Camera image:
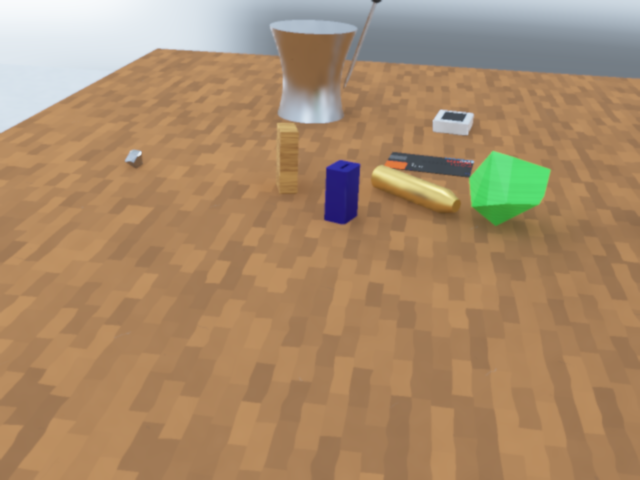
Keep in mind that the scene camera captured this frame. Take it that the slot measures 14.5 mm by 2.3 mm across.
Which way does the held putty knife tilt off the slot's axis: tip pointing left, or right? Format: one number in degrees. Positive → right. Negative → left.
-16.6

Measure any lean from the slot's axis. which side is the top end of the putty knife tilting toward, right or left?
right

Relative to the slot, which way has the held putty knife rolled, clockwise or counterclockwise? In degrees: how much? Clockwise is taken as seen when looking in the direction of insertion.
Hard to tell from this view: somewhere between 8.0° counterclockwise and 36.0° counterclockwise. I'd look again from closer, or from another side.

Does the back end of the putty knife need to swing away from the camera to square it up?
Yes

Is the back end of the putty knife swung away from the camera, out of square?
No

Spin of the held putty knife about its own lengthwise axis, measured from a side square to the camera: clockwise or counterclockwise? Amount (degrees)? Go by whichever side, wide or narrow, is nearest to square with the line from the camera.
Unclear from this view: somewhere between 17.0° clockwise and 11.0° counterclockwise. A closer look or another angle would help.

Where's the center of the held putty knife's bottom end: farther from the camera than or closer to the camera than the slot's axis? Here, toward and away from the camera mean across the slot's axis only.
Farther

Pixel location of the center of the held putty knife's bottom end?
[343, 88]

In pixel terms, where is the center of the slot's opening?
[344, 165]

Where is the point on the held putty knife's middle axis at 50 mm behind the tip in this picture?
[365, 29]

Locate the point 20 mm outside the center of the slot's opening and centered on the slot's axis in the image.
[346, 142]

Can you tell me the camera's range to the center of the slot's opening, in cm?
65.0 cm

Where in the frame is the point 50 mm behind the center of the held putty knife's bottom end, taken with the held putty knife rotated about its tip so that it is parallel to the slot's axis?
[347, 23]

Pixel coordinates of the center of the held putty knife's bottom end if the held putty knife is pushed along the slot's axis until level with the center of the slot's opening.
[340, 161]
